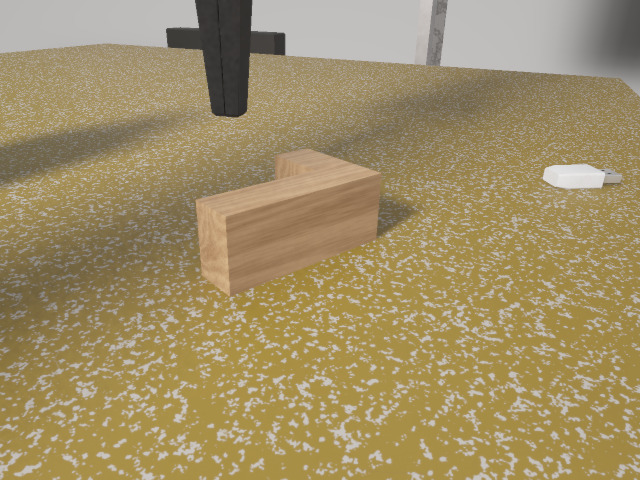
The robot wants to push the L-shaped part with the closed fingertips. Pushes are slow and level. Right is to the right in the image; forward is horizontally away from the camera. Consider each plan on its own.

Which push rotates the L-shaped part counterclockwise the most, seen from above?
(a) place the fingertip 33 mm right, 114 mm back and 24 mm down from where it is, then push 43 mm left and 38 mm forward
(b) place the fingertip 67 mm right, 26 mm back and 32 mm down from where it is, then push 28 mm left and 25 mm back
(b)
